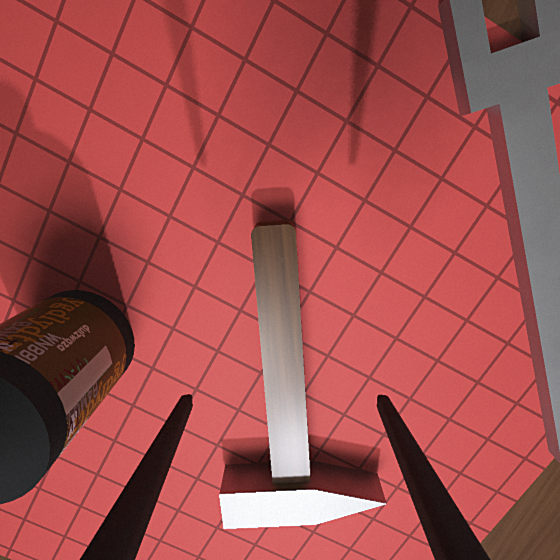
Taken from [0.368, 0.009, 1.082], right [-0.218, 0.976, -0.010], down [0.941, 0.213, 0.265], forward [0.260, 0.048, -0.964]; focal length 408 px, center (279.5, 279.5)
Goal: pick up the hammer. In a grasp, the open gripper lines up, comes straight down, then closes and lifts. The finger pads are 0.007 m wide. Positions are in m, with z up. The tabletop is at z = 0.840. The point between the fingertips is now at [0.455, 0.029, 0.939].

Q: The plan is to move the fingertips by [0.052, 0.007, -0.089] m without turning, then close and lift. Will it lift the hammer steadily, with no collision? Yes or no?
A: No

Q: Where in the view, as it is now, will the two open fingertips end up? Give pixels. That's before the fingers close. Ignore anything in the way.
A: [221, 395] and [335, 396]

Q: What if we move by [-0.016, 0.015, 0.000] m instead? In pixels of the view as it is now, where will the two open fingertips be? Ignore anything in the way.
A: [236, 372] and [425, 372]

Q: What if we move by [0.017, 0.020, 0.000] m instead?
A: [234, 446] and [413, 447]

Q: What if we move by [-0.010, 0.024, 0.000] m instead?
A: [255, 391] and [442, 392]

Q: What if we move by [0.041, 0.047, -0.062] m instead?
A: [284, 418] and [411, 418]
